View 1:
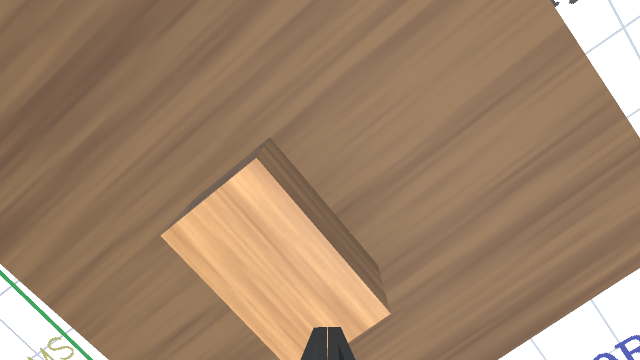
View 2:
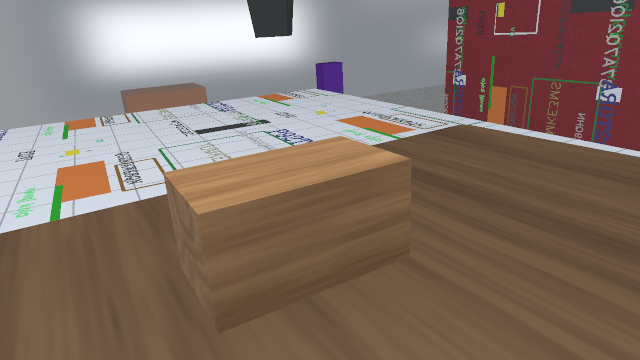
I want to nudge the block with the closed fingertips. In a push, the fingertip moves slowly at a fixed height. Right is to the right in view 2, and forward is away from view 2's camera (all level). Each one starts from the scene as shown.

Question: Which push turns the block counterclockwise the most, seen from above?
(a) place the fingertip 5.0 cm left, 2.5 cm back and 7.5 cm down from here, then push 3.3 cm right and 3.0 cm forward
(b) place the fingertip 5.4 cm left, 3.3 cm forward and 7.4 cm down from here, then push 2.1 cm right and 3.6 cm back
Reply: (b)

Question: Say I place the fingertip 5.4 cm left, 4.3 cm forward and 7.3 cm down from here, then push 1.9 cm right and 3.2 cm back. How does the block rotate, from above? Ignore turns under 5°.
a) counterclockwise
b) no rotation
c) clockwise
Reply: a

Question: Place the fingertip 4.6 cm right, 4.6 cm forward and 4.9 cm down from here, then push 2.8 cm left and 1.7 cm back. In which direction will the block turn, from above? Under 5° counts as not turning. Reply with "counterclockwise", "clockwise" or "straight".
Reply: straight

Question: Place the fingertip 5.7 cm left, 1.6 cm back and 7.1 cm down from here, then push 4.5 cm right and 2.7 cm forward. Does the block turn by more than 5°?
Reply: No

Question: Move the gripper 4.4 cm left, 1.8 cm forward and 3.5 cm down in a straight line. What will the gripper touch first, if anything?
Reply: Nothing

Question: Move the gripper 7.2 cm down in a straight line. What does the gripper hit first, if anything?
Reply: The block
